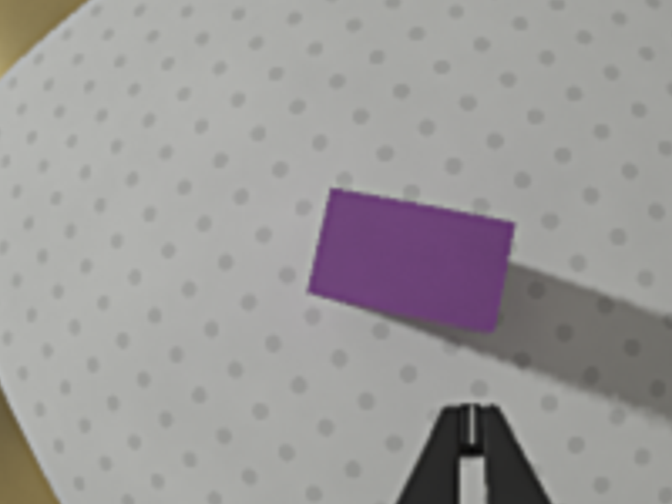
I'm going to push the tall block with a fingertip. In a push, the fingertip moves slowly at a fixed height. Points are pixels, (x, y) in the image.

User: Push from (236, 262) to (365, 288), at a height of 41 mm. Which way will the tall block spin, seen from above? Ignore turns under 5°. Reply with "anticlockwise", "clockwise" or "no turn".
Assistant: anticlockwise
